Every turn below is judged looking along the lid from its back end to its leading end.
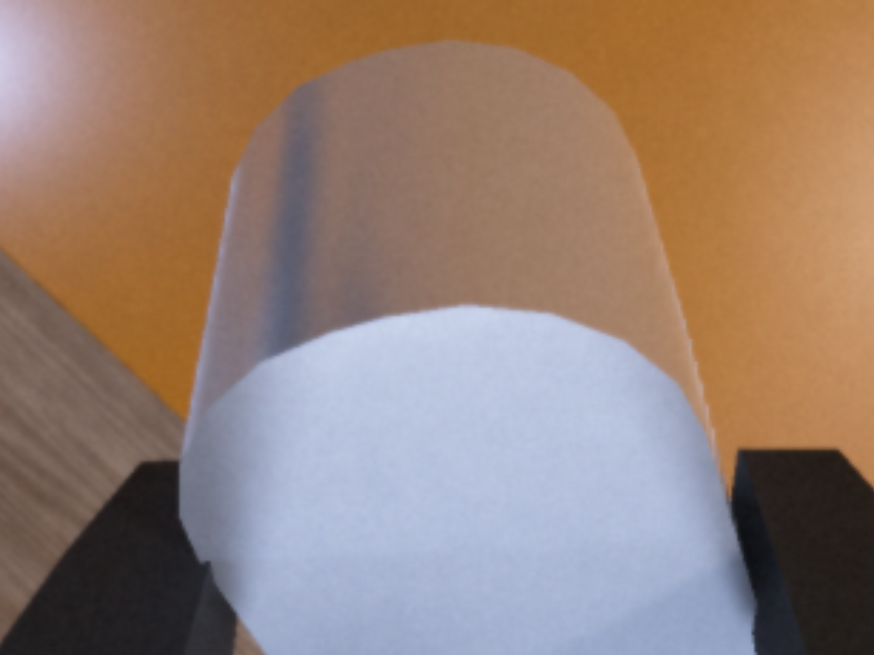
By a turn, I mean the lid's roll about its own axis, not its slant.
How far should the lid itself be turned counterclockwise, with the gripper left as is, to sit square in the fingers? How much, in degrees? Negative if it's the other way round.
-17
